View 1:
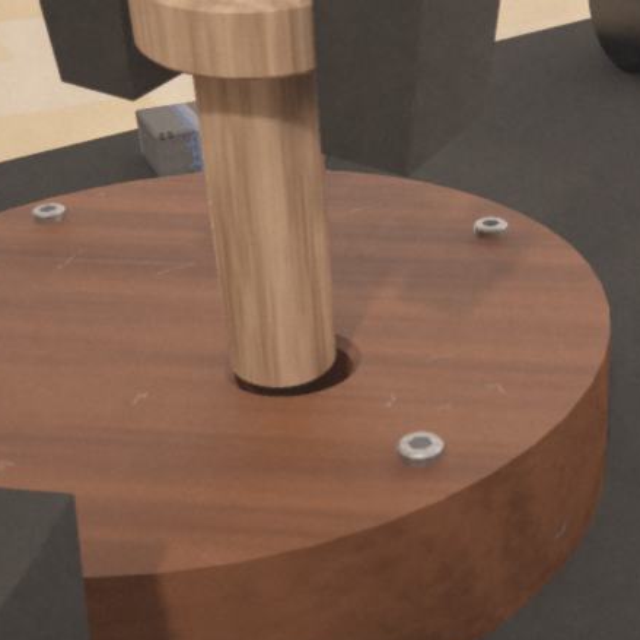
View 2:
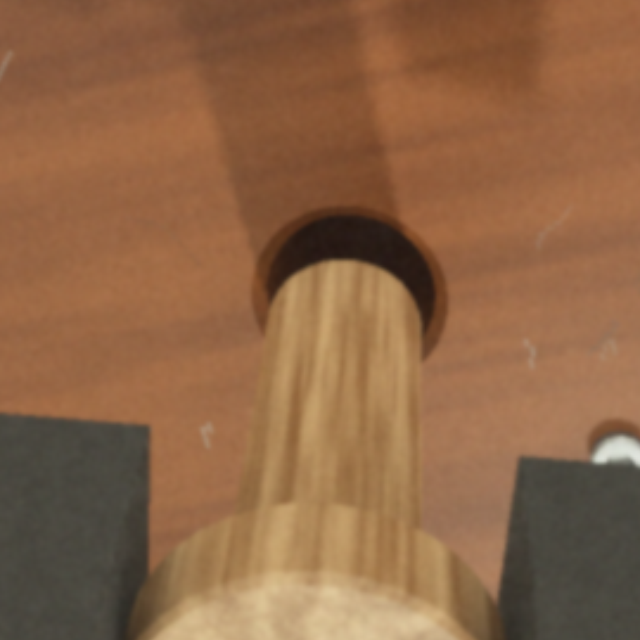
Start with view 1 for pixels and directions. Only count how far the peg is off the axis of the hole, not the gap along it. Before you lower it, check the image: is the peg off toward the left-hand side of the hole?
Yes

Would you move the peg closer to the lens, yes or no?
No

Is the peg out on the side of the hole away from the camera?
No

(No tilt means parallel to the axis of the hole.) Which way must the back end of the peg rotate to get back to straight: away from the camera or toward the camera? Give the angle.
Away from the camera, 8°

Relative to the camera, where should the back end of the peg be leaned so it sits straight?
Away from the camera

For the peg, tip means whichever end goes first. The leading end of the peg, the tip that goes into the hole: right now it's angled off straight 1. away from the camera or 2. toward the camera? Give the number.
1
